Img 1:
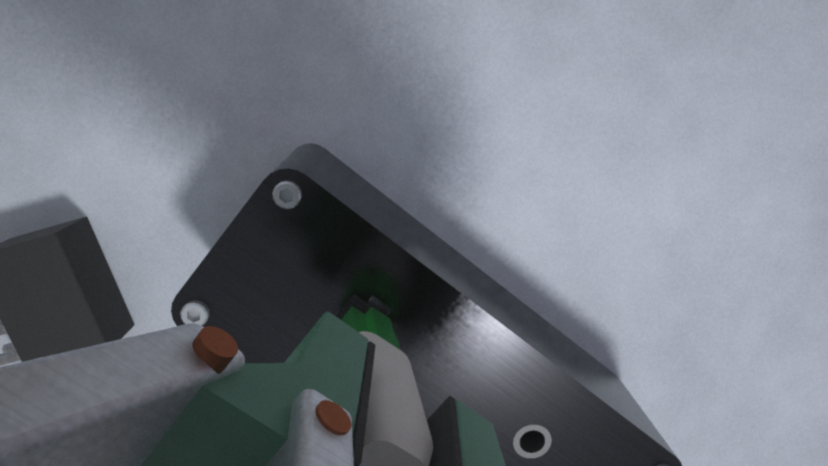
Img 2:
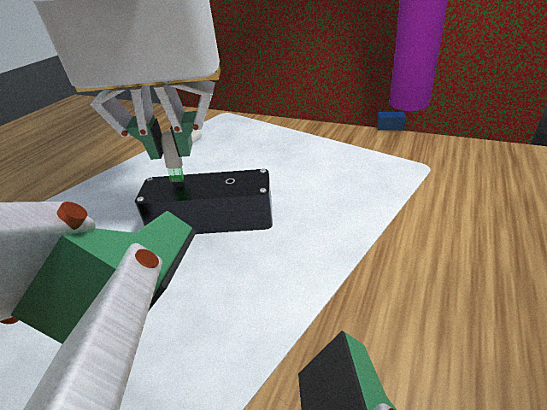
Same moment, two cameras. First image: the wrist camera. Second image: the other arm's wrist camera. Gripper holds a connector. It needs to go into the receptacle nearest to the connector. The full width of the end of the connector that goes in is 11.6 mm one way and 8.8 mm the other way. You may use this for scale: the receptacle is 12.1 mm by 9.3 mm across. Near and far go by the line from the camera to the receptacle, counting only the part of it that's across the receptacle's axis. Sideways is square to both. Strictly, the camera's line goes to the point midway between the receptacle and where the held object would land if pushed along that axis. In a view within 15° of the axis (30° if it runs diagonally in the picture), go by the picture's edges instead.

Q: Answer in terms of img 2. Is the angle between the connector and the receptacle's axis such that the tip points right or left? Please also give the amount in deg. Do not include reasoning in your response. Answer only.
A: Left, 5°
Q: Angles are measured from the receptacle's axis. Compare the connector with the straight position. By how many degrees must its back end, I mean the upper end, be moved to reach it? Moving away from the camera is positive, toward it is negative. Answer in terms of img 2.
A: -2°
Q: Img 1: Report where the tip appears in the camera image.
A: (365, 332)
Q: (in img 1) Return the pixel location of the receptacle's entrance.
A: (366, 322)
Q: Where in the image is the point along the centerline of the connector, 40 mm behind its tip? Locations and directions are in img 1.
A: (382, 445)
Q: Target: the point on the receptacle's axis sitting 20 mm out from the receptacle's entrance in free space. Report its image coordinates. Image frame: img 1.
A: (363, 365)
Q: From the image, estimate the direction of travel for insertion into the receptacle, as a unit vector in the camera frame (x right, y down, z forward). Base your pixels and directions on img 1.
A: [-0.04, -0.27, 0.96]
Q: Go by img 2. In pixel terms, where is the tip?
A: (177, 180)
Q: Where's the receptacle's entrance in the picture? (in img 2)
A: (178, 184)
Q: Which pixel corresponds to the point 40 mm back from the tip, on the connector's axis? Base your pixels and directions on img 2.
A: (169, 140)
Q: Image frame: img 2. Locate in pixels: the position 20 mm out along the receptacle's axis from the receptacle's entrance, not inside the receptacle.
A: (173, 166)
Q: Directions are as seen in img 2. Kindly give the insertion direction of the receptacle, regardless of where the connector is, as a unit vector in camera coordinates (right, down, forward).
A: [0.07, 0.80, 0.60]
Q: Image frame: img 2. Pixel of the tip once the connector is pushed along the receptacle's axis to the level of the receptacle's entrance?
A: (178, 185)
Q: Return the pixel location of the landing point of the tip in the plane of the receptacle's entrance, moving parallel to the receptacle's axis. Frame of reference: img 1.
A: (365, 322)
